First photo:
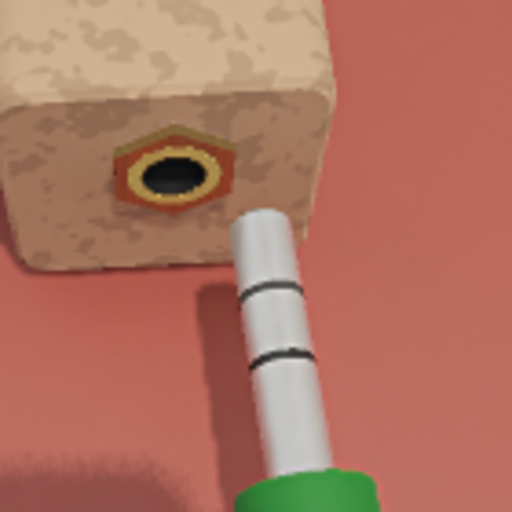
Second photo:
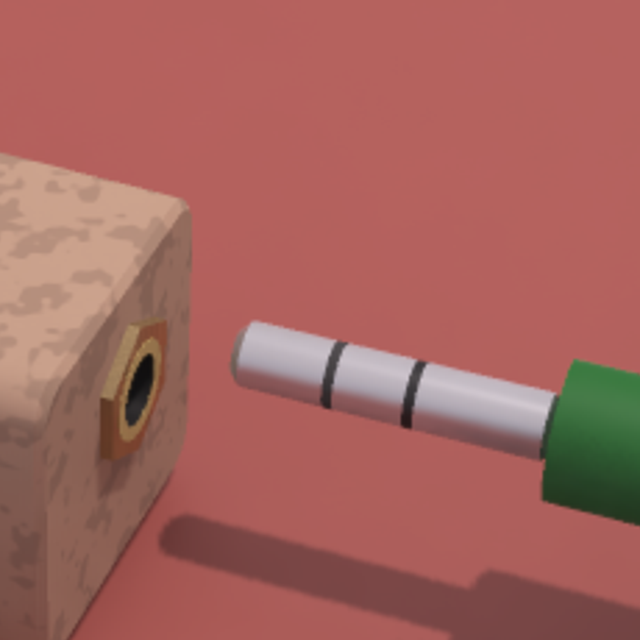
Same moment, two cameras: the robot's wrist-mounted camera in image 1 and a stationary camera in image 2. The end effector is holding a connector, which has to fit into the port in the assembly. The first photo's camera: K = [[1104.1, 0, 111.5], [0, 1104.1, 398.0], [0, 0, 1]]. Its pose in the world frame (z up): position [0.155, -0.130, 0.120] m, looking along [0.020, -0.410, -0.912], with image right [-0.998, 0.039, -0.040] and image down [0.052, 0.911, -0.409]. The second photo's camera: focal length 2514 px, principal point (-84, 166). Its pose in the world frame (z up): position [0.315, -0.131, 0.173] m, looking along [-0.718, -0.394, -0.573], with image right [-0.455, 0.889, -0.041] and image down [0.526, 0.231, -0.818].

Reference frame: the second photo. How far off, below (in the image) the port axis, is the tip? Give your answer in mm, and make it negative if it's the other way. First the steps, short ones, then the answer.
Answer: Tip at (237, 351), port at (139, 389)
Gap along the axis ≈ 6.4 mm
Pushed straight in, it lands at (174, 333)
Its miss has a component of 63.3 px toward the top of the picture
Scale that way ≈ 10.72 px/mm
Offset = 63.3 / 10.72 = 5.9 mm
So: -5.9

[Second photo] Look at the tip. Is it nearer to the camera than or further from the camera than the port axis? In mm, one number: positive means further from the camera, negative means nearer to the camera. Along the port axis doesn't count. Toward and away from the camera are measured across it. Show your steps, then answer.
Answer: The second photo: tip at (237, 351), port at (139, 389)
The first photo: tip at (258, 220), port at (174, 176)
Let g be the gap along the axis, d the offset away from the second photo's camera, and s the offset downward in the second photo
s ≈ -5.9 mm
In the second photo it looks 7.8 mm out along the axis: 0.96 g + 0.29 d = 7.8
In the first photo it looks 8.3 mm across the axis (right is positive): 0.71 d - 0.7 s = 8.3
Solving: g = 6.4 mm, d = 5.9 mm
So: 5.9

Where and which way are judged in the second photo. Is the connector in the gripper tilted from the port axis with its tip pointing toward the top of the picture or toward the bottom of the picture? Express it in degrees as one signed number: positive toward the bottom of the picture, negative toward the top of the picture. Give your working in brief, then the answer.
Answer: Tip at (237, 351)
30 mm back along its center line: (559, 430)
If it were straight, that would be at (555, 439)
The difference has a component of 10.2 px toward the top of the picture
At about 11.24 px/mm, that's 10.2 / 11.24 = 0.9 mm
Its tail end leans asin(0.9 / 30) = 2° that way, so its tip points toward the bottom of the picture
So: 2

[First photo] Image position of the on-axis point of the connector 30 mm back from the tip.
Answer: (304, 494)

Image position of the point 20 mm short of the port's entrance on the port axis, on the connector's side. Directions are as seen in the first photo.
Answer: (186, 344)

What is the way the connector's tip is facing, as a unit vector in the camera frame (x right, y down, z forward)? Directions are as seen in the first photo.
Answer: [-0.09, -0.91, 0.41]

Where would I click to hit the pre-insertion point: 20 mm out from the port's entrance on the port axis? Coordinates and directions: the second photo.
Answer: (347, 449)

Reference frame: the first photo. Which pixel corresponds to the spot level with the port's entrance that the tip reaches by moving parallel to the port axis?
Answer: (252, 169)

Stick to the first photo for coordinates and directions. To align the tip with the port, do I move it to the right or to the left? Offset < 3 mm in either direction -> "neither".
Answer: Left

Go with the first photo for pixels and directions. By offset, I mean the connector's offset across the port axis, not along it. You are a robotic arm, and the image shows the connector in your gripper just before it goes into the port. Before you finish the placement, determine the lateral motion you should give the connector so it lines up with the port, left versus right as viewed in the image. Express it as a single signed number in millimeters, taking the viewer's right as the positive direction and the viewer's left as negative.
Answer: -8.3 mm
